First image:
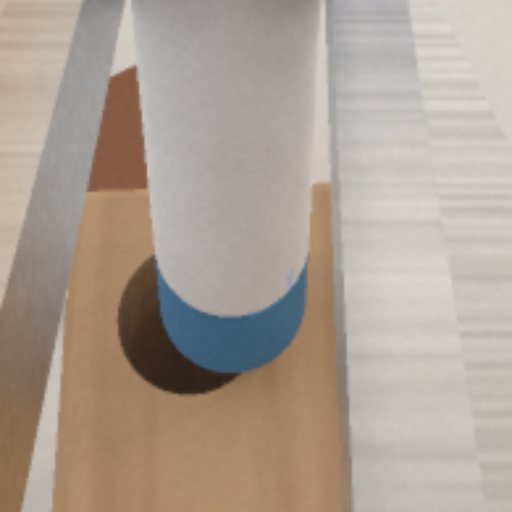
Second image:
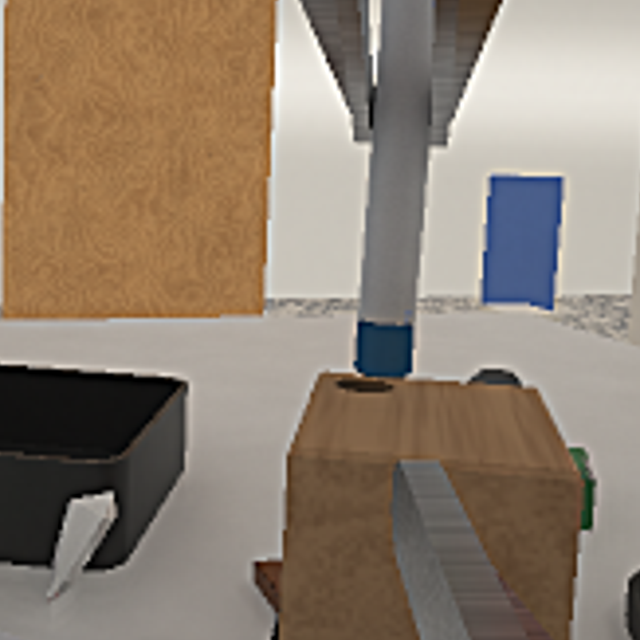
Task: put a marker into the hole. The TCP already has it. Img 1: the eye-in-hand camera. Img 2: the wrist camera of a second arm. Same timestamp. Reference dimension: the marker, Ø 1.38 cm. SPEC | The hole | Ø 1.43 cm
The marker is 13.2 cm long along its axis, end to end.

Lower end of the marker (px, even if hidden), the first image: (233, 300)
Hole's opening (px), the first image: (192, 315)
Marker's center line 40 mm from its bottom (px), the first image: (228, 80)
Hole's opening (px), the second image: (364, 385)
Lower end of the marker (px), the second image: (382, 373)
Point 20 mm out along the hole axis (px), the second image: (369, 304)
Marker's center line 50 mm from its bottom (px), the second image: (398, 165)
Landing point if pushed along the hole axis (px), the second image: (381, 386)
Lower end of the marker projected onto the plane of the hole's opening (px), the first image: (234, 315)
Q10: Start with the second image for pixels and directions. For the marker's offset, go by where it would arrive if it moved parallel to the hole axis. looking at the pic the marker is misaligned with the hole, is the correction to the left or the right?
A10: to the left
